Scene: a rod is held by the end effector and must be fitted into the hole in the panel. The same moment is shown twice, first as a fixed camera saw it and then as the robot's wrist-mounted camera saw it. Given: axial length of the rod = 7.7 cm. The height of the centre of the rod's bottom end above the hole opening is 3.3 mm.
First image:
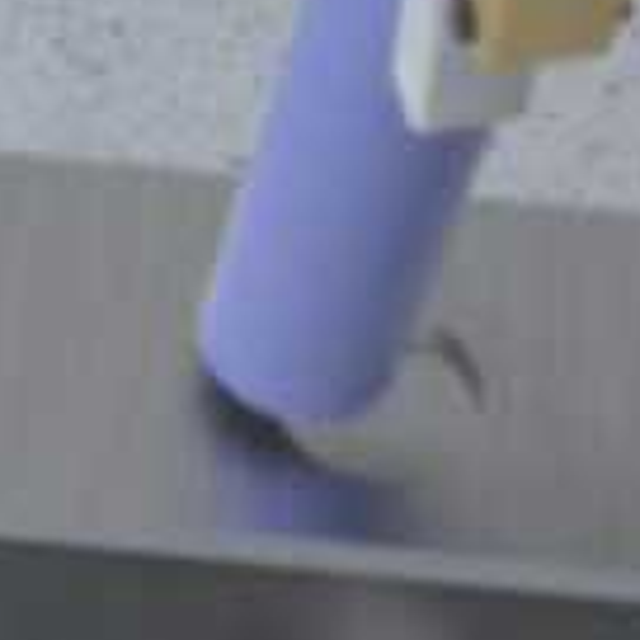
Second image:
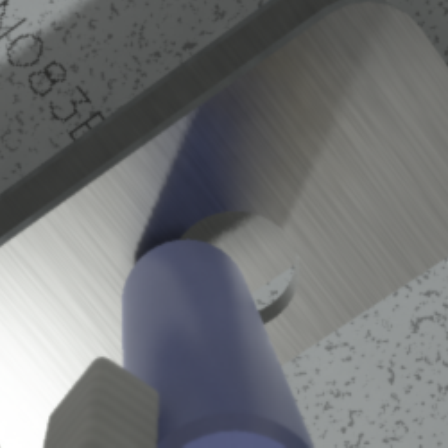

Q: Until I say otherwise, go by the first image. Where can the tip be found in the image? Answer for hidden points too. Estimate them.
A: (296, 350)
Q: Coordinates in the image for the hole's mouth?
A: (379, 390)
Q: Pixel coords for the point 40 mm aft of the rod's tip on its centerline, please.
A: (374, 130)
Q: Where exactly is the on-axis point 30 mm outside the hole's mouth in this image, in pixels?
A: (402, 242)
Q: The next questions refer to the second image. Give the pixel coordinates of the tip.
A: (184, 299)
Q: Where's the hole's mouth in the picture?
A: (234, 272)
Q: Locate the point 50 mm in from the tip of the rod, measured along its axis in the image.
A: (209, 416)
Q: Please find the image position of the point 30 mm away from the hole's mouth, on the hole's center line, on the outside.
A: (243, 354)
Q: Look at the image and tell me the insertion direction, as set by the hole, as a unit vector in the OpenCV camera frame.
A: [0.00, -0.21, 0.98]
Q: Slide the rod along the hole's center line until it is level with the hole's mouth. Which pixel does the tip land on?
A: (184, 291)
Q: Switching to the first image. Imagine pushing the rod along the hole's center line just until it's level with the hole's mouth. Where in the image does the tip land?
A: (294, 365)
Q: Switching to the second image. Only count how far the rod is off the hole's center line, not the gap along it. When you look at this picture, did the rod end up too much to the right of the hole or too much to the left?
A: left
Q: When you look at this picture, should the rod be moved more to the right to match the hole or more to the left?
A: right
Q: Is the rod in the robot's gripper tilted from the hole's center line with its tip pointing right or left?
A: Left
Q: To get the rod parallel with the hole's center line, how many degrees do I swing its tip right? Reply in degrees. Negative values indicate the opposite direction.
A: 5
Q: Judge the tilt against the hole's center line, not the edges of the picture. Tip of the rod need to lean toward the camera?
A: Yes
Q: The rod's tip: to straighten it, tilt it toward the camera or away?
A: Toward, by 9°.
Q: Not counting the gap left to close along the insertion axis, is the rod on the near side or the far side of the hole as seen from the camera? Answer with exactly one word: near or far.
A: far
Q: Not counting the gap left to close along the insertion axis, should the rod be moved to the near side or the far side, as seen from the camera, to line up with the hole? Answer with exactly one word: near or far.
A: near
